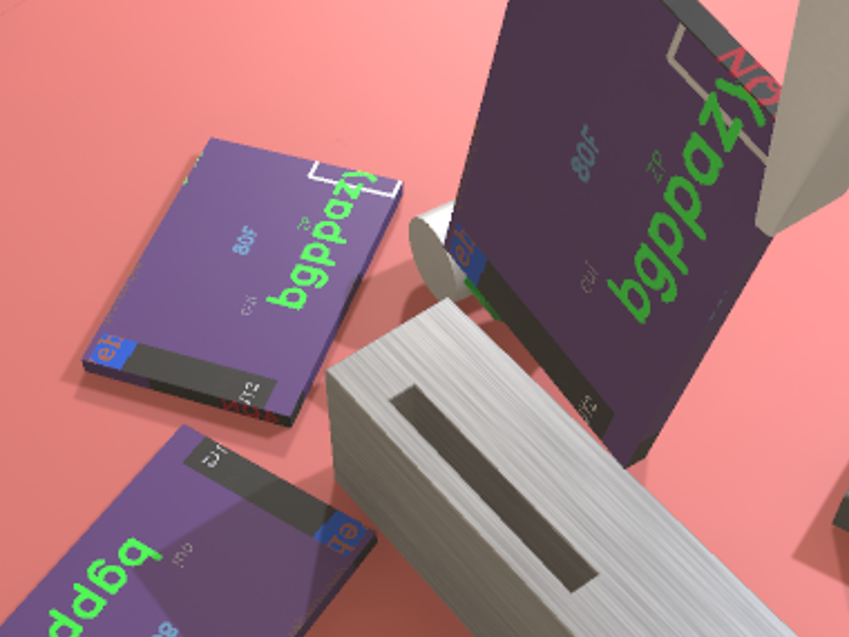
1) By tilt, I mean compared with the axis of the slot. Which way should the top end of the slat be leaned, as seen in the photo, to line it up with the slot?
Left
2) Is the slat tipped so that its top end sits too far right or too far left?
right
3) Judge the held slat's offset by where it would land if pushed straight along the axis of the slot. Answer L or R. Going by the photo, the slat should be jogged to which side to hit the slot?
L
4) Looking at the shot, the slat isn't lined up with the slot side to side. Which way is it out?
Right
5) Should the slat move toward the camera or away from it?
toward
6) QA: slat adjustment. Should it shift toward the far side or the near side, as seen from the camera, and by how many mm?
Near side, 9.2 mm
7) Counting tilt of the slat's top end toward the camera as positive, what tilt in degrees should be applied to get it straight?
-4°
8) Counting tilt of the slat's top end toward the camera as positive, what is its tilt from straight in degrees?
4°
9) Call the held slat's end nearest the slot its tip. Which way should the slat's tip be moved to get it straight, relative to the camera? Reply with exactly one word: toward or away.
toward
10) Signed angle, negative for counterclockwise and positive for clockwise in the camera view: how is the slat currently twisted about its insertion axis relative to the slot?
2°
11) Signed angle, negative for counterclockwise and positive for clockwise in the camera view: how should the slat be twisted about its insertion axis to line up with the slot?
-2°
